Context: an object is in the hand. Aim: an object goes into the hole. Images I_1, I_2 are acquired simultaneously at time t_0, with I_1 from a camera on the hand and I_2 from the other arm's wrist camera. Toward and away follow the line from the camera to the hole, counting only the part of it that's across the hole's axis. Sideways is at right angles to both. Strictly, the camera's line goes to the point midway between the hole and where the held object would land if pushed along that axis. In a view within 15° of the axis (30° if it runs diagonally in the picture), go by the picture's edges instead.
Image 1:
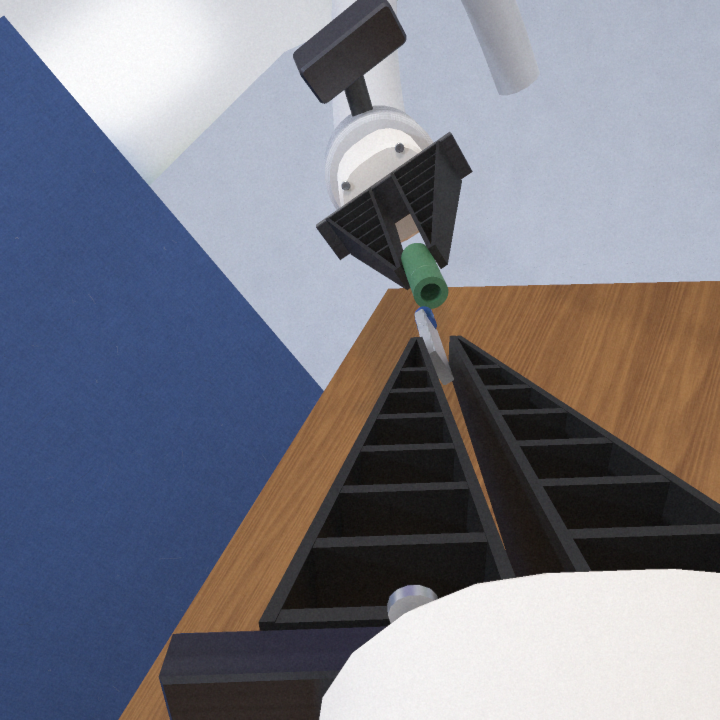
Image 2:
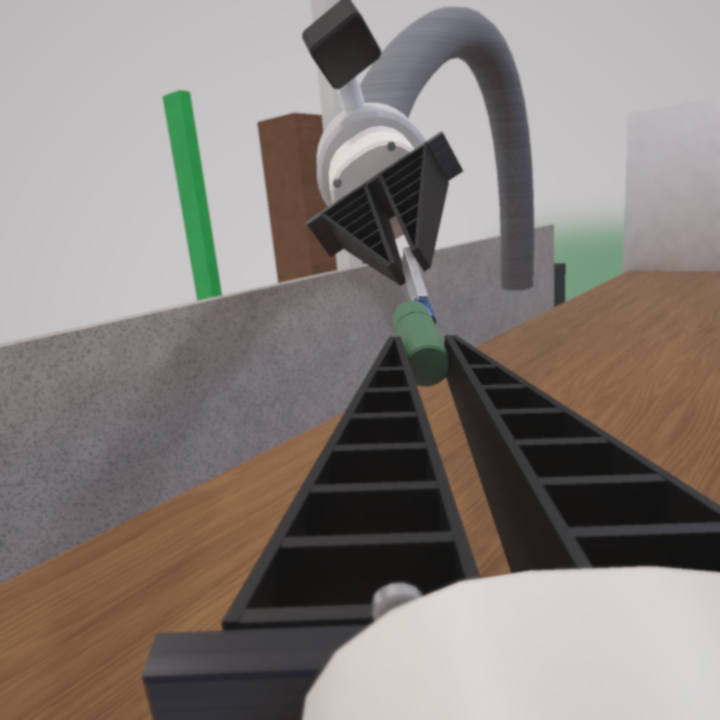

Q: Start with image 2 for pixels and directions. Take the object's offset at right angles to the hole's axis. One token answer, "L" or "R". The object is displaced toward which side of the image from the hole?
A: R
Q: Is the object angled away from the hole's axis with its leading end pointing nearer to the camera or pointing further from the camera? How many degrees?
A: 11 degrees further
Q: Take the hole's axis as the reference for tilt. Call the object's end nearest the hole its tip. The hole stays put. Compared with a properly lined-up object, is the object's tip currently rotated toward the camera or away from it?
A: The tip is rotated 11° away from the camera.
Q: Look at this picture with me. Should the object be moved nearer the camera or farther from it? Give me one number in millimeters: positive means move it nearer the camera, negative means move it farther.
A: +5.1 mm
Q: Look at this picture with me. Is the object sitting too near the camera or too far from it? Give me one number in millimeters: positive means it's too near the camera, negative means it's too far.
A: -5.1 mm
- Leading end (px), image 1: x=423, y=315
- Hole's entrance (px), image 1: x=430, y=293
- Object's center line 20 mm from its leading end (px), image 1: x=429, y=333
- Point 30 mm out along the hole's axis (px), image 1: x=447, y=333
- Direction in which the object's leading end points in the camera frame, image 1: [0.02, -0.36, 0.93]
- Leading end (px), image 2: x=426, y=322
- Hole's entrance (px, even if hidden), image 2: x=411, y=319
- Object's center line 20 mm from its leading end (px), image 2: x=417, y=293
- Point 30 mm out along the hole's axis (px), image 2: x=401, y=290
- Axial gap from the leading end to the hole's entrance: 5.0 mm
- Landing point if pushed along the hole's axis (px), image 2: x=429, y=328
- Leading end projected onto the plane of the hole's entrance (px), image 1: x=421, y=308
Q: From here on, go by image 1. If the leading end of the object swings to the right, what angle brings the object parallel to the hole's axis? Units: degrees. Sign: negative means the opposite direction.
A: -1
